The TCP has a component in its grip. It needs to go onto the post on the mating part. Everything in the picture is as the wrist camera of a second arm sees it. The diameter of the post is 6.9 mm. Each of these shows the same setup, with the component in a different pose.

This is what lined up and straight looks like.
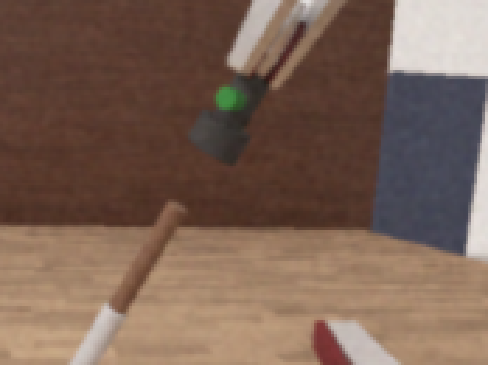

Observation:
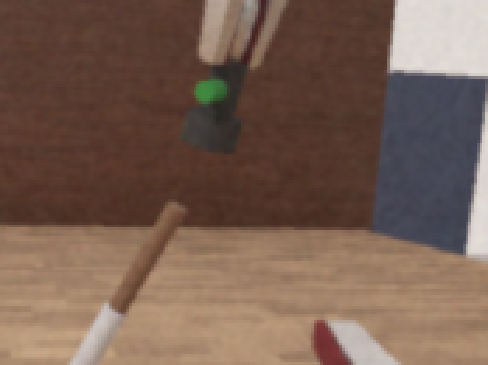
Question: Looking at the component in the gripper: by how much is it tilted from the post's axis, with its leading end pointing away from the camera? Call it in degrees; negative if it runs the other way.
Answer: 4
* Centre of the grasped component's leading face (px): (207, 144)
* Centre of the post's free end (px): (178, 206)
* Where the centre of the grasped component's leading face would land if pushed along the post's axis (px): (173, 202)

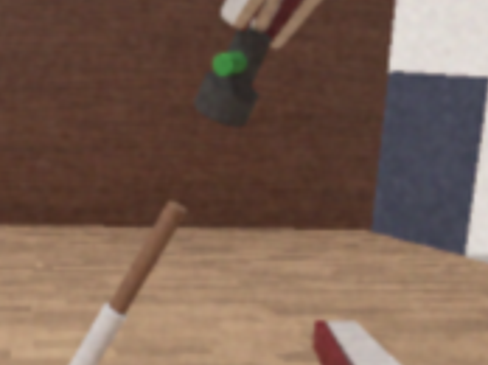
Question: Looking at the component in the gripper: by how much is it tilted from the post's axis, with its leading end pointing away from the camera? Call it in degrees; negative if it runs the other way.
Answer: 11
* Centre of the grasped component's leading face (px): (219, 113)
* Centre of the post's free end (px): (178, 206)
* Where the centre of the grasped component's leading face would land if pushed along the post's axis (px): (169, 199)

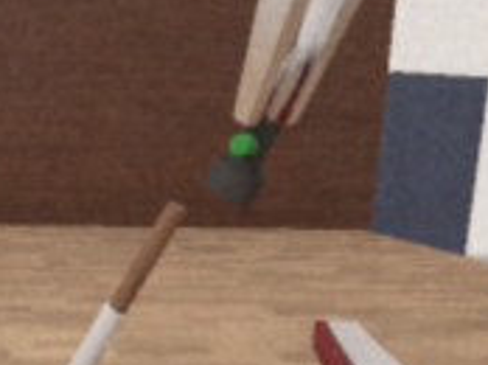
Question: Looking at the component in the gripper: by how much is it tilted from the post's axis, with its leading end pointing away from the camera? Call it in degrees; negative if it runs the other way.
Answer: -1
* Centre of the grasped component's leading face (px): (227, 194)
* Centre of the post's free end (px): (178, 206)
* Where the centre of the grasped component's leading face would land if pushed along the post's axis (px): (210, 222)

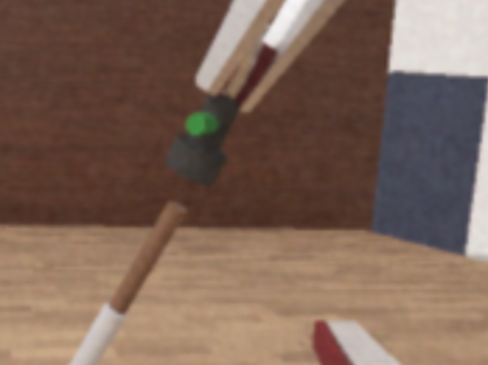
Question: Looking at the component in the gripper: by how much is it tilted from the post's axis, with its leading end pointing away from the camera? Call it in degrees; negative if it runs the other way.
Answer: 2
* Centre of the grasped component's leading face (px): (189, 173)
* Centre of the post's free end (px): (178, 206)
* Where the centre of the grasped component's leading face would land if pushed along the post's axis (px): (172, 201)

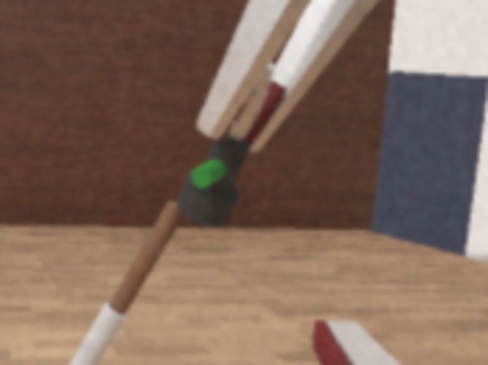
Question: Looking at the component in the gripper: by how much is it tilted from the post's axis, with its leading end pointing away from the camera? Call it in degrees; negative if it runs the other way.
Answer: 14
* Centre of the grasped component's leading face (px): (202, 211)
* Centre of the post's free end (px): (178, 206)
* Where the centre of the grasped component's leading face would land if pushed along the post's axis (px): (196, 221)

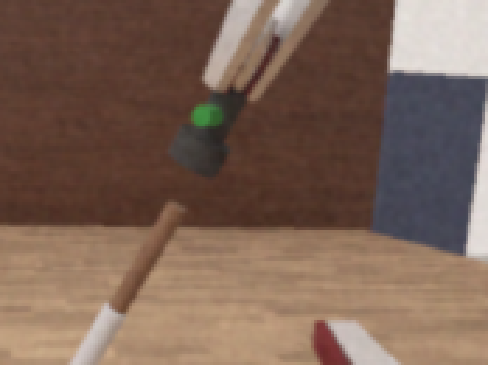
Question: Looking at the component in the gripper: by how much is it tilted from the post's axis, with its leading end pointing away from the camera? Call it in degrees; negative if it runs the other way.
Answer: 3
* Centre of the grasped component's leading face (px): (192, 164)
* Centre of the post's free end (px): (178, 206)
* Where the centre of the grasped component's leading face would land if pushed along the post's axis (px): (171, 200)
